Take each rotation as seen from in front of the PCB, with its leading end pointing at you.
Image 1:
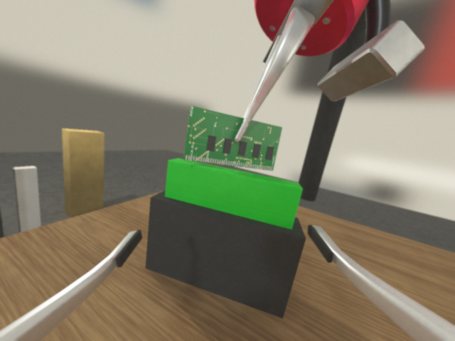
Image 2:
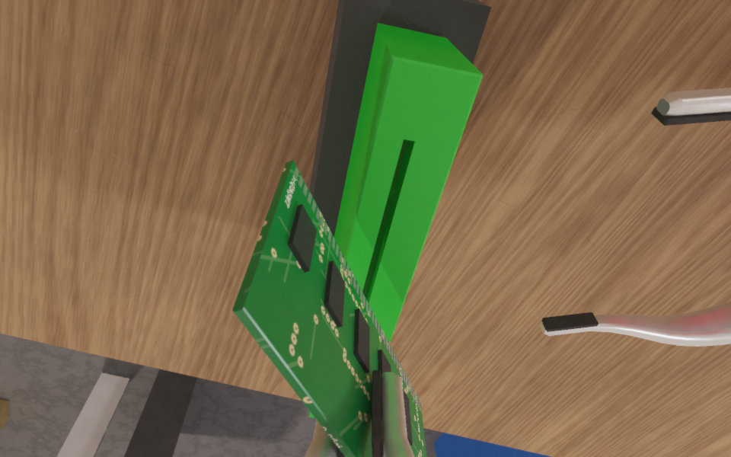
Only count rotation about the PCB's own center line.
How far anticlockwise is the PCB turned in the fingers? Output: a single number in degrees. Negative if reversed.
-18
